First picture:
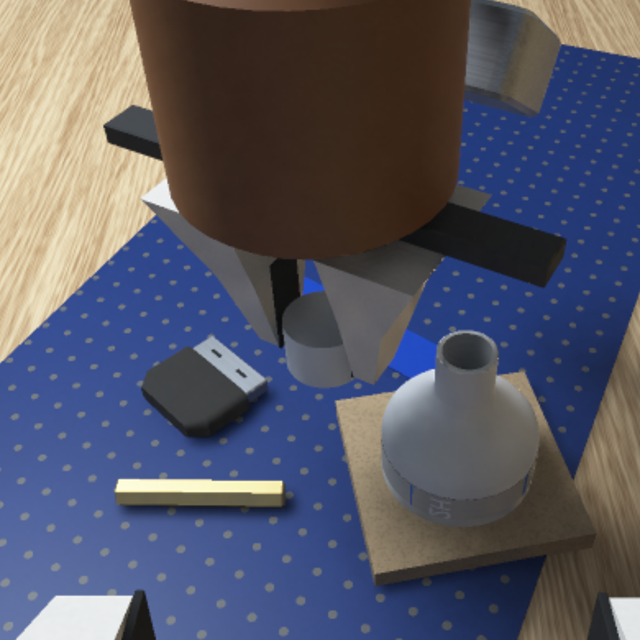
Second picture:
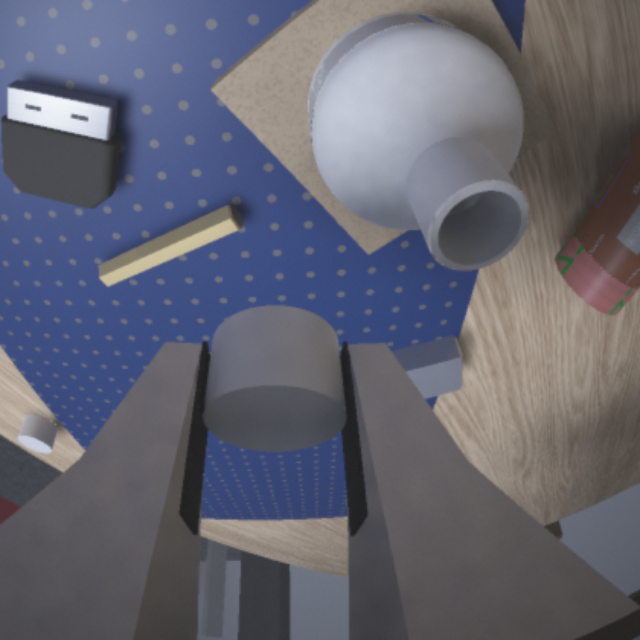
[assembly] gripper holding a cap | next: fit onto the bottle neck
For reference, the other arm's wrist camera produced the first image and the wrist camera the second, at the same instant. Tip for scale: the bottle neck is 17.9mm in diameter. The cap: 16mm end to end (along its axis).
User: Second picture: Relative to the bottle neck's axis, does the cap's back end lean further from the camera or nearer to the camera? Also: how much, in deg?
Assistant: 0°
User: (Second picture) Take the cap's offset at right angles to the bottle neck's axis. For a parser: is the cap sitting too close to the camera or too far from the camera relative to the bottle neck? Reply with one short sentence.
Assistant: It is too far from the camera.
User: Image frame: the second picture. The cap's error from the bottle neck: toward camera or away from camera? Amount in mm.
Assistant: Away from camera, 13.4 mm.
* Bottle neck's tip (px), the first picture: (467, 351)
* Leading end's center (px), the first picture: (326, 359)
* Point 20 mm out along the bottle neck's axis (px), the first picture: (472, 299)
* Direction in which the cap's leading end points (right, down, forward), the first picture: [0.01, 0.72, 0.70]
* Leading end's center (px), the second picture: (275, 346)
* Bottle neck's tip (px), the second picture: (480, 229)
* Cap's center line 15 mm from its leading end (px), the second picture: (274, 419)
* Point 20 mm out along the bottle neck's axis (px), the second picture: (530, 324)
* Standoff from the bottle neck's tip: 2.6 mm
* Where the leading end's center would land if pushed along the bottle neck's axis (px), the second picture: (275, 335)
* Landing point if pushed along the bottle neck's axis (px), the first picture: (327, 365)
